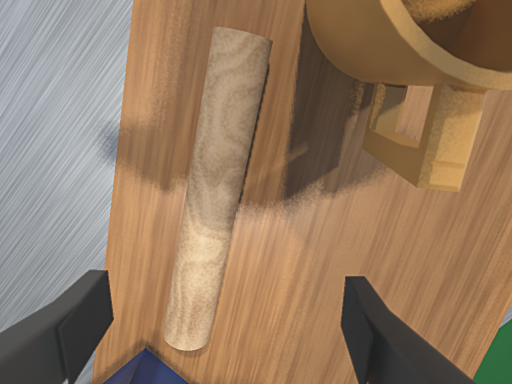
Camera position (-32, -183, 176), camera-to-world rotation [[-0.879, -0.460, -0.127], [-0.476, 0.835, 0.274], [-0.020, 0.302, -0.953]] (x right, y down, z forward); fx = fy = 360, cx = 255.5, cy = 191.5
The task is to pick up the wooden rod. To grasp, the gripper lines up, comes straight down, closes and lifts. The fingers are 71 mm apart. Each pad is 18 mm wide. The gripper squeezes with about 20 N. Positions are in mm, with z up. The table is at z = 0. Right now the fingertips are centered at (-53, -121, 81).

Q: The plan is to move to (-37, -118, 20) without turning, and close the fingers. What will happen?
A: It slips out of the fingers as they lift.

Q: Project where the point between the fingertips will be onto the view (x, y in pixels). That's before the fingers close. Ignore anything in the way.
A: (205, 211)
